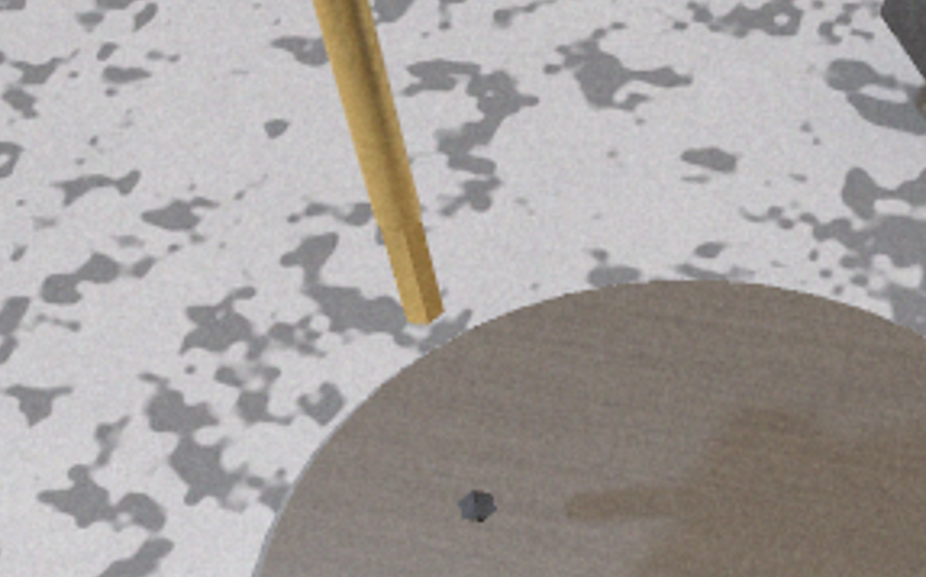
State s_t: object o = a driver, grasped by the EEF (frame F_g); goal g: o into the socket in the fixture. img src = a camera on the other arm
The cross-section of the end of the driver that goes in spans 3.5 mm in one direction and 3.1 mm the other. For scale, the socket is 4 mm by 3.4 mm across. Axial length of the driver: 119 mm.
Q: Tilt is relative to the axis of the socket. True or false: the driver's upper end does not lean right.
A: true
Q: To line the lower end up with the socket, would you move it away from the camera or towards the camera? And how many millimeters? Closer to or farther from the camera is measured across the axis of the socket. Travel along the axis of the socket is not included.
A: 1 mm away
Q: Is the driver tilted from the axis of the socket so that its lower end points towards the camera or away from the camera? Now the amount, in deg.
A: 1 degree towards
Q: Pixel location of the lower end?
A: (424,311)
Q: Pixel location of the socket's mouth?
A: (477,506)
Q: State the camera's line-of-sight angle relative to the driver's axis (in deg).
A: 46
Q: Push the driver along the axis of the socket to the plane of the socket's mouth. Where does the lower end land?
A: (464,513)
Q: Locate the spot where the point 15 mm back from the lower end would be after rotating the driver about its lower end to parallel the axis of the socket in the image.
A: (394,161)
